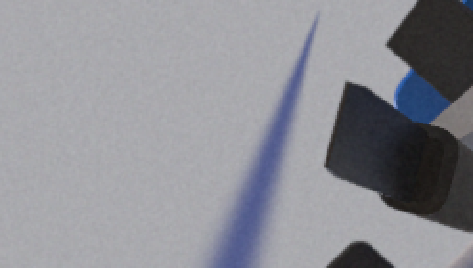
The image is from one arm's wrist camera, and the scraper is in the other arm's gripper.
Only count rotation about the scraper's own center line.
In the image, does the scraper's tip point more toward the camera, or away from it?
toward
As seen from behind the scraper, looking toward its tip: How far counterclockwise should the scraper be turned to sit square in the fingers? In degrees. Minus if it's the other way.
27.8
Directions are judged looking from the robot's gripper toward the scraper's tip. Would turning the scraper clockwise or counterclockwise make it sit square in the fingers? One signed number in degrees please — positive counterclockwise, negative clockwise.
27.8
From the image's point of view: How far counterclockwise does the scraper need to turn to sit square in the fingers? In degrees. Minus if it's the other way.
-27.8
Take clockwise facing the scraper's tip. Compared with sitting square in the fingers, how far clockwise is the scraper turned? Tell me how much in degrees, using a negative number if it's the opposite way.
-27.8
